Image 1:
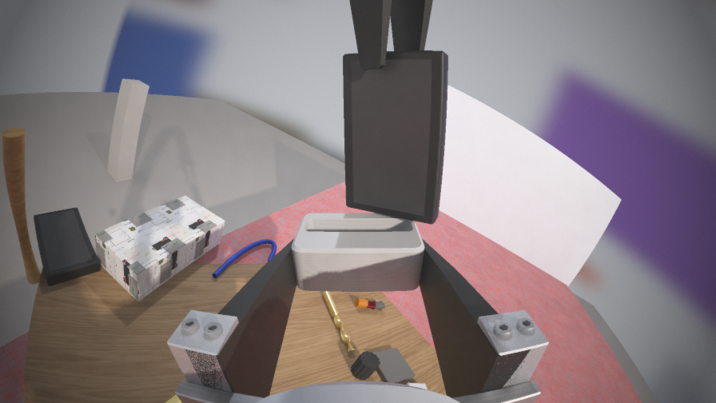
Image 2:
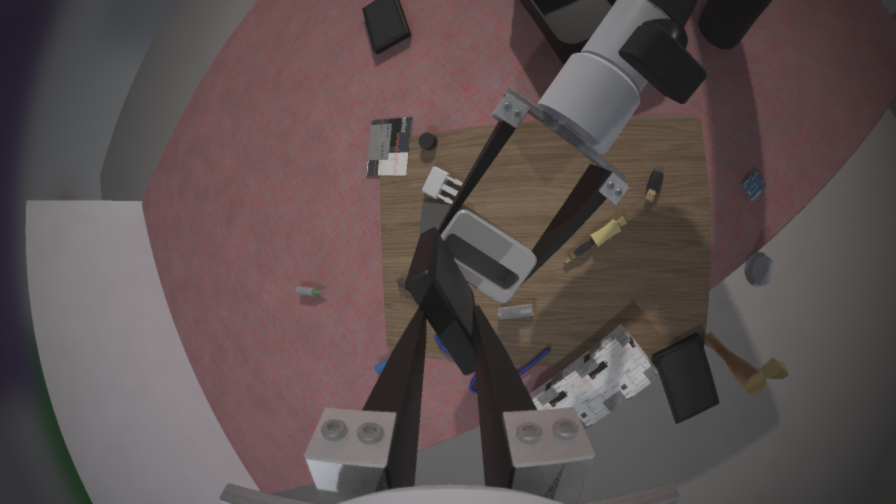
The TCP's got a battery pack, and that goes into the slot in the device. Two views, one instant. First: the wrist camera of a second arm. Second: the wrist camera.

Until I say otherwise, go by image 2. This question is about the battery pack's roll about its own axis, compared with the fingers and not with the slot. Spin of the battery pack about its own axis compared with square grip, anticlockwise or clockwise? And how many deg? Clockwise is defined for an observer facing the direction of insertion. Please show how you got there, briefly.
Across its tip, its midline runs from (441, 268) to (453, 261)
Square in the fingers, that would run from (440, 265) to (454, 265)
So it's rolled about 29° anticlockwise
=> anticlockwise, 29°

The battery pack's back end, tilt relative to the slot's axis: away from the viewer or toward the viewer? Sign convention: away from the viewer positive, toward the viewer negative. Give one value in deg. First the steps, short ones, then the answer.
Tip at (447, 265)
50 mm back along its center line: (447, 290)
If it were straight, that would be at (447, 290)
The difference has a component of 0.8 px away from the viewer
At about 1.57 px/mm, that's 0.8 / 1.57 = 0.5 mm
Its back end leans asin(0.5 / 50) = 1° that way, so its tip points toward the viewer
=> 1

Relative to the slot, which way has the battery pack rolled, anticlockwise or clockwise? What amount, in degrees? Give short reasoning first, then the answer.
Across its tip, its midline runs from (441, 268) to (453, 261)
Matched to the slot, that would run from (443, 270) to (451, 259)
So it's rolled about 28° clockwise
=> clockwise, 28°

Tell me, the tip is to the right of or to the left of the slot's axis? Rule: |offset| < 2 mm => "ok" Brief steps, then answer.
Tip at (447, 265), slot at (480, 264)
Gap along the axis ≈ 1.9 mm
Pushed straight in, it lands at (447, 264)
Its miss has a component of 32.8 px to the left
Scale that way ≈ 1.36 px/mm
Offset = 32.8 / 1.36 = 24.1 mm
=> left

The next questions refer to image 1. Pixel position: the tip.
(390, 212)

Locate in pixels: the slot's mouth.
(358, 224)

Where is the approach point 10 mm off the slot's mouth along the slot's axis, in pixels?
(358, 209)

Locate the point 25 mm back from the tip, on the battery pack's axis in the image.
(392, 174)

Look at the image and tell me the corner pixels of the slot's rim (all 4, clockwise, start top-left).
(307, 218), (409, 218), (414, 231), (303, 231)

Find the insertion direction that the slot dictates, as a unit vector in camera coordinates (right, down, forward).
[0.00, 0.92, 0.39]

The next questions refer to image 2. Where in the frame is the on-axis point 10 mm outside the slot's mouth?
(481, 268)

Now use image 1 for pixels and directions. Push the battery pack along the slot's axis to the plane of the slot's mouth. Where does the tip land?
(390, 214)
